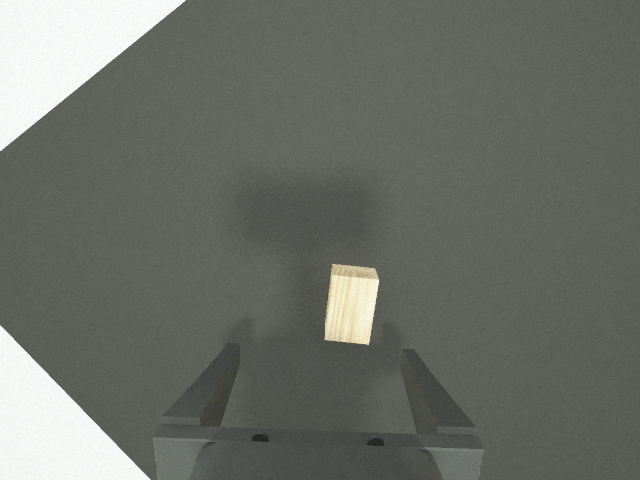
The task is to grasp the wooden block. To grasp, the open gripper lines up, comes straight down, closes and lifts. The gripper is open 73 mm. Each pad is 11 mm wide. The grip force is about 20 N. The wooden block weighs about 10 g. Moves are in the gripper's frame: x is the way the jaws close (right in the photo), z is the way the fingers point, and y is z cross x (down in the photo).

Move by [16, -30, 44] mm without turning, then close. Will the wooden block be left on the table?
Yes

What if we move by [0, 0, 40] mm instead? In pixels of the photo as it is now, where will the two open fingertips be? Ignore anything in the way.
[255, 312] and [387, 317]

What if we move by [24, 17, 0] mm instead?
[291, 386] and [449, 391]

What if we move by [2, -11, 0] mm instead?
[244, 332] and [408, 337]
